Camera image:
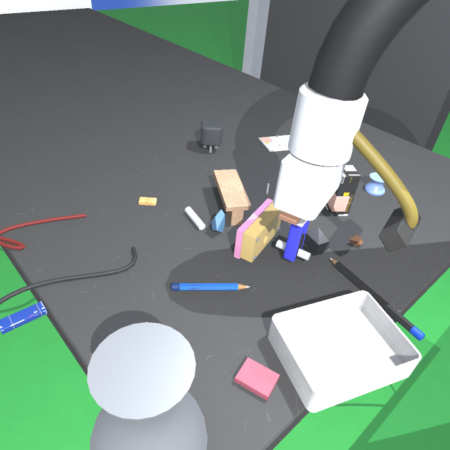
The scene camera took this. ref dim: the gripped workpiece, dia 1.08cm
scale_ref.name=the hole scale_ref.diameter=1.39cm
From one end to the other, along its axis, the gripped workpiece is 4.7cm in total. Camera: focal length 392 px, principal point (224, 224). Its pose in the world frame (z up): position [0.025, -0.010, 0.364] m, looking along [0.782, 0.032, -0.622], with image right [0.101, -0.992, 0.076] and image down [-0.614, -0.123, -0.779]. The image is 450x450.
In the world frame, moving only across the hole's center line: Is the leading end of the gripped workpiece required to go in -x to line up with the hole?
Yes
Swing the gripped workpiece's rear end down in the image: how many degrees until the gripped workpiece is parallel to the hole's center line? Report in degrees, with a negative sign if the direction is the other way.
0
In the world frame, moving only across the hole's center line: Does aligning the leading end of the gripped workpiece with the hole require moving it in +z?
Yes
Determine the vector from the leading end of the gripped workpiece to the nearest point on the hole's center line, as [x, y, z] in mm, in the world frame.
[-4.6, 2.2, 3.5]
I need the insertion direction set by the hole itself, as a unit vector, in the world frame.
[0.43, 0.90, 0.00]
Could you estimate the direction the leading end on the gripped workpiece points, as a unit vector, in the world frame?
[0.43, 0.90, 0.00]
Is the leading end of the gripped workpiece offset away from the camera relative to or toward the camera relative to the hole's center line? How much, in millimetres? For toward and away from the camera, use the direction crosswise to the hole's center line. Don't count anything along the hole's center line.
Hard to tell from this view: probably between 3.0 mm toward and 19.0 mm away. I'd look again from closer, or from another side.
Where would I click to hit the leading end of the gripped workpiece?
(277, 243)
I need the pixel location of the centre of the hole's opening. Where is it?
(265, 238)
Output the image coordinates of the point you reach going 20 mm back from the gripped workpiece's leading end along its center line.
(290, 248)
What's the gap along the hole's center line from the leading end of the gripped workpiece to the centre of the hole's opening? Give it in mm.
15.9 mm
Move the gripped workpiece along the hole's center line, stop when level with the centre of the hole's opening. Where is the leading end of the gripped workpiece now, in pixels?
(267, 238)
